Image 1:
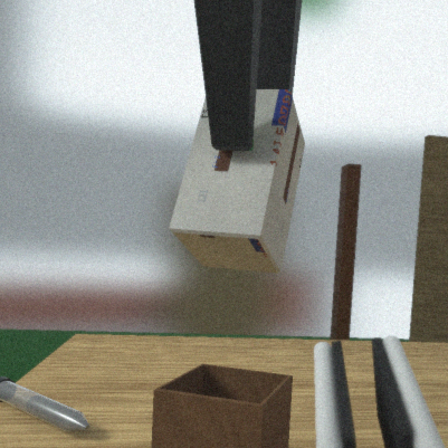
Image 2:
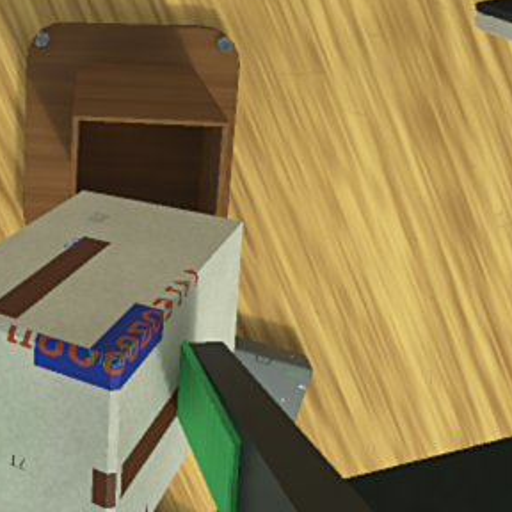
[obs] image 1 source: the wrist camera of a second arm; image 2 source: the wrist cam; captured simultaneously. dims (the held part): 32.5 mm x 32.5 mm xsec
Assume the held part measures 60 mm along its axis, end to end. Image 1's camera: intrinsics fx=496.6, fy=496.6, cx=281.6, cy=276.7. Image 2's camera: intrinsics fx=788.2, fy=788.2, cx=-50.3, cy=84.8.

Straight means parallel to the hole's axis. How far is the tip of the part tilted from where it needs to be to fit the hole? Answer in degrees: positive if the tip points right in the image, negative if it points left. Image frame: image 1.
-9°
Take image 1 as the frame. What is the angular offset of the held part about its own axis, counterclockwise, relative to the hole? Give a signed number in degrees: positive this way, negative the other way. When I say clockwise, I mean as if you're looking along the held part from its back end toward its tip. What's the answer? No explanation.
1
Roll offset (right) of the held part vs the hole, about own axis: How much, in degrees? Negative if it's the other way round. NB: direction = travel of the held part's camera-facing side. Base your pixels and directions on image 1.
1
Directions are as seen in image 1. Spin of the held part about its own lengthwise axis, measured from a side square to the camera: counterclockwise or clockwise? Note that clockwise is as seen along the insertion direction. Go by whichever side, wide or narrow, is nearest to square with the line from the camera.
Clockwise
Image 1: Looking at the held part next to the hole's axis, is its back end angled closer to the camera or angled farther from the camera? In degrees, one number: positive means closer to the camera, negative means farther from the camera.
-23
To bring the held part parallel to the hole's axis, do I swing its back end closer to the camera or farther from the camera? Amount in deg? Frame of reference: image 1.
23° closer
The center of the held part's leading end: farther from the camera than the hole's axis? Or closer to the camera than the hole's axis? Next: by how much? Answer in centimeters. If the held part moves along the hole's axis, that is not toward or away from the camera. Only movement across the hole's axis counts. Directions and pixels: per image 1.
0.15 cm farther
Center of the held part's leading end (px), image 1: (227, 253)
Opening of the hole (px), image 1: (228, 381)
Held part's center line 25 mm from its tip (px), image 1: (241, 193)
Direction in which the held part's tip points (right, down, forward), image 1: [-0.17, 0.93, -0.32]
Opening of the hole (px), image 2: (145, 190)
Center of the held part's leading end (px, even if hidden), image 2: (156, 280)
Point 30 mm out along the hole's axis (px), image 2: (153, 235)
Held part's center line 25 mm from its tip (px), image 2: (106, 330)
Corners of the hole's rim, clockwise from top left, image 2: (77, 120), (222, 126), (212, 259), (73, 249)
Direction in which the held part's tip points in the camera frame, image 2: [0.57, -0.16, 0.81]
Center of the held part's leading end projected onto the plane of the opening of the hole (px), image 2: (143, 200)
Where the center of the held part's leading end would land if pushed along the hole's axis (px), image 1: (221, 380)
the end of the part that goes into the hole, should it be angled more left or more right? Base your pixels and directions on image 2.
left
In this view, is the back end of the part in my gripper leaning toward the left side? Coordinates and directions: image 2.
Yes
